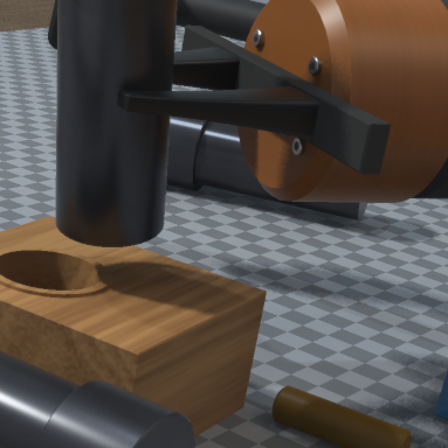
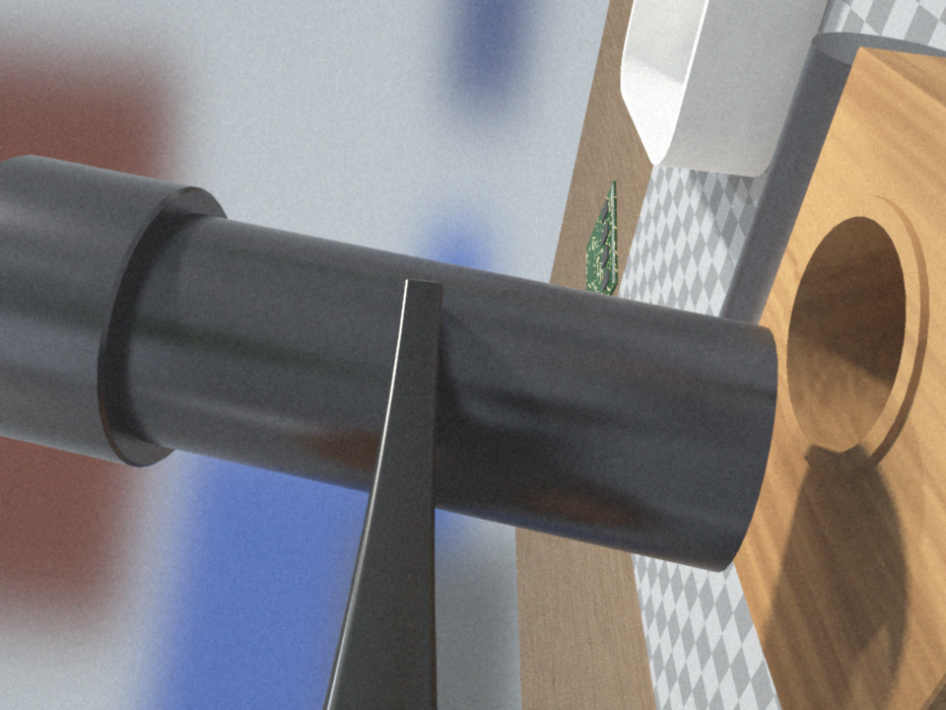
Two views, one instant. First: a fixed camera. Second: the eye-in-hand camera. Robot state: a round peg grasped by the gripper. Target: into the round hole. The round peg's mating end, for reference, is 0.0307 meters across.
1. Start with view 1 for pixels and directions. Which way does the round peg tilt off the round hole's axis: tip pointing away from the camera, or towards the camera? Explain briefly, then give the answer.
If it were straight, the round peg would be seen about 72° from end-on
It's seen about 63° from end-on
Its tail end leans 72 - 63 = 9° towards the camera, so its tip points away from the camera
Final answer: Away
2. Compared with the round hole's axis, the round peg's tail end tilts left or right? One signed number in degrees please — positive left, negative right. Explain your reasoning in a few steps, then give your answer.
Tip at (109, 221)
50 mm back along its center line: (115, 52)
If it were straight, that would be at (135, 45)
The difference has a component of 19.0 px left
At about 3.78 px/mm, that's 19.0 / 3.78 = 5.0 mm
Its tail end leans asin(5.0 / 50) = 6° that way, so its tip points right
Final answer: 6
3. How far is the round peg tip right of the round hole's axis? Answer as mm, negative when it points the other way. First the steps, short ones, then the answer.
Tip at (109, 221), round hole at (47, 269)
Gap along the axis ≈ 14.4 mm
Pushed straight in, it lands at (102, 269)
Its miss has a component of 54.4 px right
Scale that way ≈ 3.51 px/mm
Offset = 54.4 / 3.51 = 15.5 mm
Final answer: 15.5
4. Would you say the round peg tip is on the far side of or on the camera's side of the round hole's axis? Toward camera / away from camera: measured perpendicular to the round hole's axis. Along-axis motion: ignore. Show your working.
View 1: tip at (109, 221), round hole at (47, 269)
View 2: tip at (737, 448), round hole at (838, 335)
Let g be the gap along the axis, d the offset away from view 1's camera, and s the offset to the right in view 1
s ≈ 15.5 mm
In view 1 it looks 15.7 mm out along the axis: 0.94 g + 0.35 d - 0.01 s = 15.7
In view 2 it looks 9.7 mm out along the axis: 0.89 g - 0.45 d - 0.02 s = 9.7
Solving: g = 14.5 mm, d = 6.4 mm
Final answer: Far side
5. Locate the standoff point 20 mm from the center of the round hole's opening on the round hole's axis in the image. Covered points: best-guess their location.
(56, 202)
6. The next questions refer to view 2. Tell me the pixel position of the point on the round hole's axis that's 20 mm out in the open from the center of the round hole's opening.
(690, 319)
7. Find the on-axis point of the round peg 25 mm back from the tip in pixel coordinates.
(538, 405)
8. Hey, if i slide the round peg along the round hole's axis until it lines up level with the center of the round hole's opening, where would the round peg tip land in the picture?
(849, 459)
